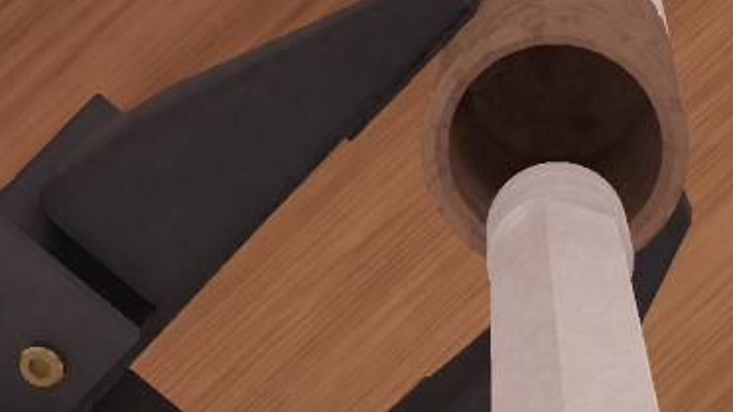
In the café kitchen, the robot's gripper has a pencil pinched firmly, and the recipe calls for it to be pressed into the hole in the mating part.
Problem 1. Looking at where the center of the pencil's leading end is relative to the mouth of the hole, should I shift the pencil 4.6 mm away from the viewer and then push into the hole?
Not yet. That move goes the wrong way. Tilt the pencil's rear end 2.7° to the left, pivoting on its leading end. Move the pencil 4.6 mm toward the viewer. Then guide it straight in.
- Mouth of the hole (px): [555, 152]
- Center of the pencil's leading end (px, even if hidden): [556, 225]
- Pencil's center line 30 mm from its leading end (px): [573, 373]
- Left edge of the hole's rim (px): [447, 148]
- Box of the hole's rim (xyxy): [447, 47, 662, 254]
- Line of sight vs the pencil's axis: 18.5°
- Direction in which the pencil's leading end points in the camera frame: [-0.06, -0.34, 0.94]
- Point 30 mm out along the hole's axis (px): [550, 280]
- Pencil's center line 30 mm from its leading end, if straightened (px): [551, 372]
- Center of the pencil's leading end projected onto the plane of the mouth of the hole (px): [556, 207]
